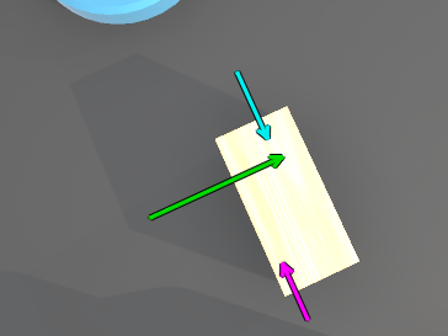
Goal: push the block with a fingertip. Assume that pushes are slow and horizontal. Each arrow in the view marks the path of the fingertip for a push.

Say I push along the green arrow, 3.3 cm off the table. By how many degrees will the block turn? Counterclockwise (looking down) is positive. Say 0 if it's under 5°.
-42
